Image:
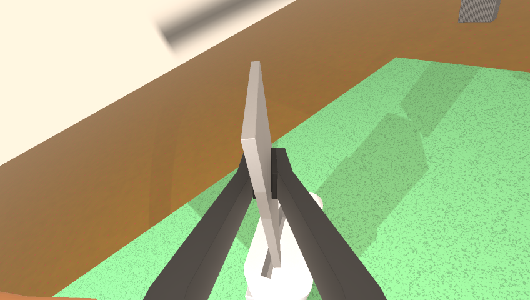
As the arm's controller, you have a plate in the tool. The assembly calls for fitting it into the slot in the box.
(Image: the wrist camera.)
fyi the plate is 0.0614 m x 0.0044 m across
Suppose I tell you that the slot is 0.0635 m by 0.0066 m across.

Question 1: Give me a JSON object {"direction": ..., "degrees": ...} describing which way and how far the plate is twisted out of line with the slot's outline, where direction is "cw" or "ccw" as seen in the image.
{"direction": "ccw", "degrees": 16}
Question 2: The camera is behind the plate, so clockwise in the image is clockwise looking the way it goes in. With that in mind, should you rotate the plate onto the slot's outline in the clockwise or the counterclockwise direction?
Rotate it in the clockwise direction.
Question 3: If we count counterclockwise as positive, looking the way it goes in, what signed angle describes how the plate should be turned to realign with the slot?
-16°
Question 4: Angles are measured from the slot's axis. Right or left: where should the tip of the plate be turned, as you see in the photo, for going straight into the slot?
left
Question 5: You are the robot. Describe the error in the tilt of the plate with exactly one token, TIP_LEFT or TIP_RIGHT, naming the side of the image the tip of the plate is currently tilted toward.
TIP_RIGHT
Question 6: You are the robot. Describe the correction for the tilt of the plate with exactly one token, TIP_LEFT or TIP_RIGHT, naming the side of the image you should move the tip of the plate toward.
TIP_LEFT
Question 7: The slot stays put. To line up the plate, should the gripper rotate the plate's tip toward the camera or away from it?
Rotate the tip 4° away from the camera.
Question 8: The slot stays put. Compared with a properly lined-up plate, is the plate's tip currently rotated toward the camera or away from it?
The tip is rotated 4° toward the camera.
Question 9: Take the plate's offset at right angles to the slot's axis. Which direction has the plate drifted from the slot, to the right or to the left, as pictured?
It has drifted to the left.
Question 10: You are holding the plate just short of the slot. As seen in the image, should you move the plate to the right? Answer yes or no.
Yes
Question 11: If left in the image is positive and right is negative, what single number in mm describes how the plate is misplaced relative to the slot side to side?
+1.4 mm
